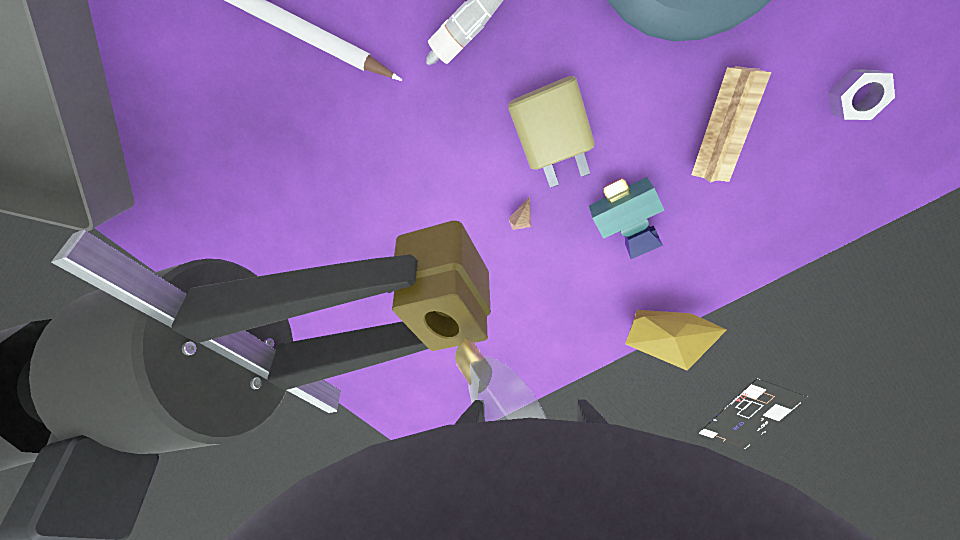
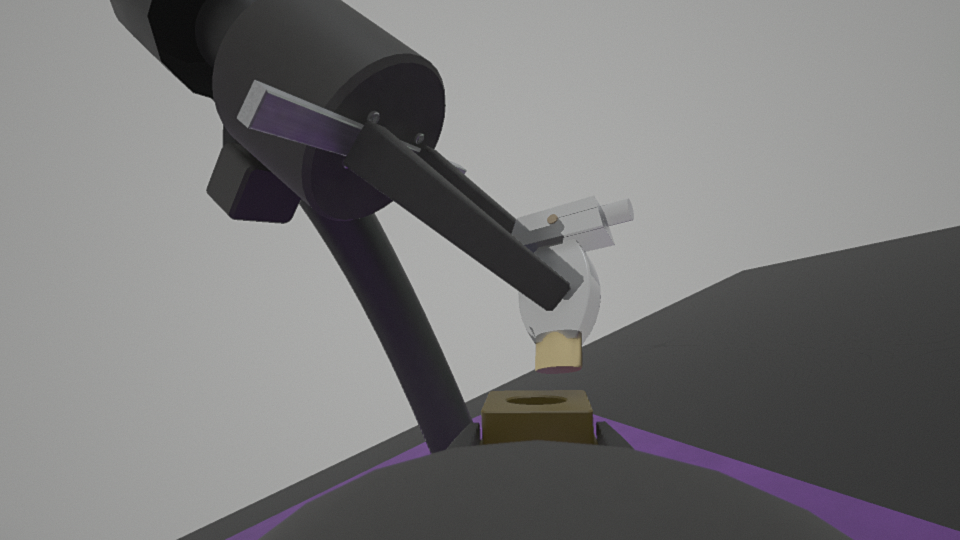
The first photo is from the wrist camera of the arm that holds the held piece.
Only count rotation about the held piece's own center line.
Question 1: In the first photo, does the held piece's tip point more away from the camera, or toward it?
away

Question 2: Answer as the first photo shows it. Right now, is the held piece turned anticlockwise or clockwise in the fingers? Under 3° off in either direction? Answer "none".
clockwise
